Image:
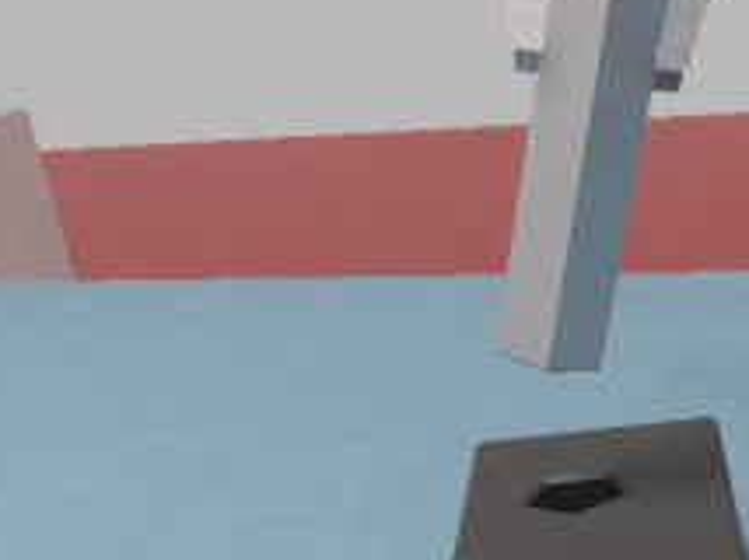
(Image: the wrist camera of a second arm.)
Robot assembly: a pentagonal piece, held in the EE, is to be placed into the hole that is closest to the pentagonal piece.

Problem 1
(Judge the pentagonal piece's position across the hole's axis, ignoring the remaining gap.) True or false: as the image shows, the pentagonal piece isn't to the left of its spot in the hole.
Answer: False
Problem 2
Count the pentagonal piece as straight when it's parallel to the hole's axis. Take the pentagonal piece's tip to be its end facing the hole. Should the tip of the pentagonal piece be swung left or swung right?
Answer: It should be swung right.
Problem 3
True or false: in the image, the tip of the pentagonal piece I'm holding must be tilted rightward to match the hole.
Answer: True
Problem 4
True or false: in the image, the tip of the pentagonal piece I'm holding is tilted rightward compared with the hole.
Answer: False
